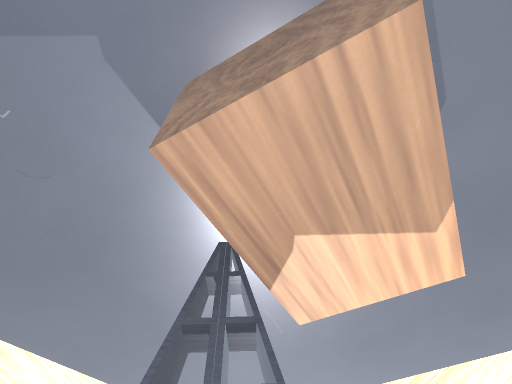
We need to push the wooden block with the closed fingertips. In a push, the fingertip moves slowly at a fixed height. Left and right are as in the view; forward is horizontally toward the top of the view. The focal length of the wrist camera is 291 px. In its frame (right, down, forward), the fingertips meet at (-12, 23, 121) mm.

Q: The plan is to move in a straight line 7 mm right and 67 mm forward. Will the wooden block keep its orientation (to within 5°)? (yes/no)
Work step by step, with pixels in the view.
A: The push goes from (226, 246) to (238, 79).
In the view, it goes mostly up.
The center of mass is at (319, 176). Projected to the push's height, it's at (316, 168).
The push's line passes left of the center of mass.
Pushing up, left of the center of mass, turns it clockwise.
Answer: no

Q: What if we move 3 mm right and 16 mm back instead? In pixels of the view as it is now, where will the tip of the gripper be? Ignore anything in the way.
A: (236, 270)

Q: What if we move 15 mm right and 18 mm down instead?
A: (261, 216)
